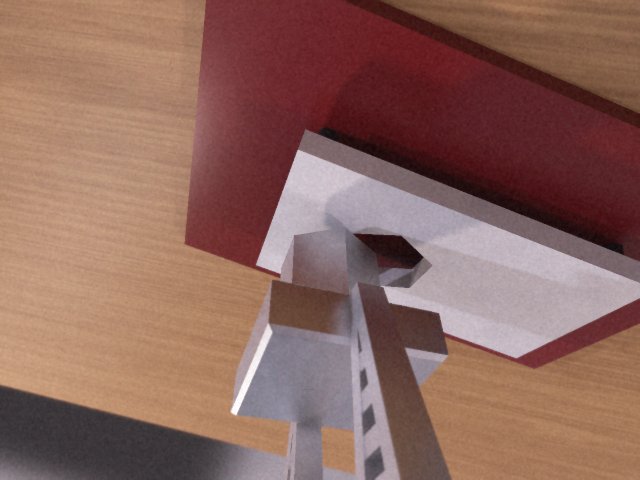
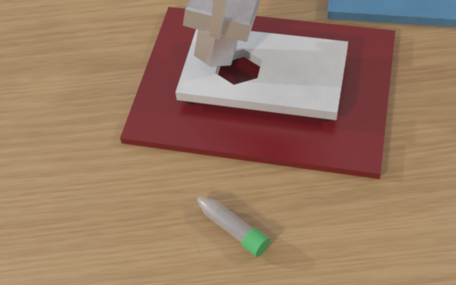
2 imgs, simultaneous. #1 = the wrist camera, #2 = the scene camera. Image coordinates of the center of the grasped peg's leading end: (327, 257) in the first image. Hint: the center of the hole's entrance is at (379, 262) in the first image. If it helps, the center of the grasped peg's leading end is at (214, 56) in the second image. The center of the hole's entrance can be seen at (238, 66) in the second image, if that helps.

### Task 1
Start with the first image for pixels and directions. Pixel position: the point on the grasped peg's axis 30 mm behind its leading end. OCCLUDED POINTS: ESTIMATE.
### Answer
(330, 360)
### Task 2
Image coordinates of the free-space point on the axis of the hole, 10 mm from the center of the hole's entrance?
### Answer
(373, 294)
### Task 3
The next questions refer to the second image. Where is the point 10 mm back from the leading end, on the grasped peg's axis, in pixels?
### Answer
(217, 41)
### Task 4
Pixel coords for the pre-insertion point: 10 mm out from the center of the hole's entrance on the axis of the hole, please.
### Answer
(237, 54)
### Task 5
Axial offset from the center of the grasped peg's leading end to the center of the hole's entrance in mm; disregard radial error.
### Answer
5 mm
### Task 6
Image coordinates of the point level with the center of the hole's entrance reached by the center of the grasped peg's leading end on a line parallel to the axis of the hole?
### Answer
(214, 62)
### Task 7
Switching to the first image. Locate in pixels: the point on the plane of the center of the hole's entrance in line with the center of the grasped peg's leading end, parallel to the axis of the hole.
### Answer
(332, 241)
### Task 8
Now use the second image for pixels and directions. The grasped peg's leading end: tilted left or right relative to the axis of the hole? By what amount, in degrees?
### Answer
left, 13°
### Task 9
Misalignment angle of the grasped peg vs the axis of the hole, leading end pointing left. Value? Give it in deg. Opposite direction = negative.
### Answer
13
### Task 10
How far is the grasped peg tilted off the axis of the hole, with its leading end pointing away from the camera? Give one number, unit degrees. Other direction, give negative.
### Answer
-10
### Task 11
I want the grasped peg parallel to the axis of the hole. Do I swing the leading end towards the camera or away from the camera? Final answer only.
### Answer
away
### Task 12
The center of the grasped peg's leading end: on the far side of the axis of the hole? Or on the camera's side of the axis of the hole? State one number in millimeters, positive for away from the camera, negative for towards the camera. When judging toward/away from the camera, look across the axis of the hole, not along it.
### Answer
5
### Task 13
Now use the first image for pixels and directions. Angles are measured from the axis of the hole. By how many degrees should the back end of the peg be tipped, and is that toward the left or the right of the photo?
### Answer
13°, toward the left.
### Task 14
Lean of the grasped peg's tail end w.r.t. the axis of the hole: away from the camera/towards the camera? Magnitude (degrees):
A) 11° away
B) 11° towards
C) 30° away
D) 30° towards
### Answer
B
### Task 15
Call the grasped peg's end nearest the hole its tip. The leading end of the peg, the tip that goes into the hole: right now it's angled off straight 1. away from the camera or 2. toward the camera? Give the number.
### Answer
1
